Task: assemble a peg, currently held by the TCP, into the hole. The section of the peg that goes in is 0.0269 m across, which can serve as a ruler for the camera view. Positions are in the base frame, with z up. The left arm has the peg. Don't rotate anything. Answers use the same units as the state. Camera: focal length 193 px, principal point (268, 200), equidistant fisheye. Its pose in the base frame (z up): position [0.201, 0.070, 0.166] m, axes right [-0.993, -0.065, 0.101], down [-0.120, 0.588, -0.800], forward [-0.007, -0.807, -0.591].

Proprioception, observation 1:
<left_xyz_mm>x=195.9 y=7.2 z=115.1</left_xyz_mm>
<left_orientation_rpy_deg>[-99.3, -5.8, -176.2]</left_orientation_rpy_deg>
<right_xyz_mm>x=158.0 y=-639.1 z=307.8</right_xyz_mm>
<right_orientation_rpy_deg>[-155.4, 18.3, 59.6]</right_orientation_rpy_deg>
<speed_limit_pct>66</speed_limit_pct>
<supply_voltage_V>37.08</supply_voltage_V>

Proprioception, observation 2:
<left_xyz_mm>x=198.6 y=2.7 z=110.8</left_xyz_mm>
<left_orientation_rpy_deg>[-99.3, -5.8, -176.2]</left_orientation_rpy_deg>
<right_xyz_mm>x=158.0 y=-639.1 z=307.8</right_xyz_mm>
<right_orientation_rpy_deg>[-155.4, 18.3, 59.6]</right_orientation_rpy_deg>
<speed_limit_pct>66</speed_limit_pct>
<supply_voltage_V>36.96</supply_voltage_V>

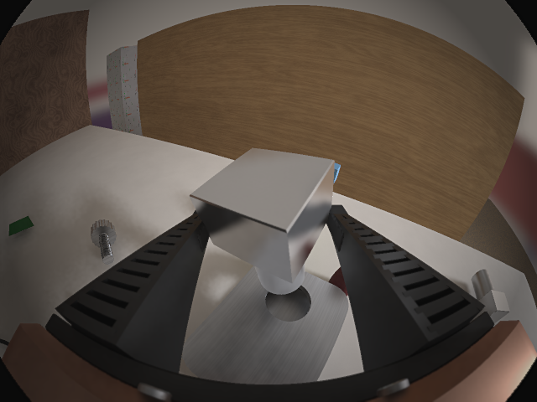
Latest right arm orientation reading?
[-155.4, 18.3, 59.6]

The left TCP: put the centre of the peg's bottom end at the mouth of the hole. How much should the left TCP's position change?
x=-8.0 y=7.2 z=-21.2
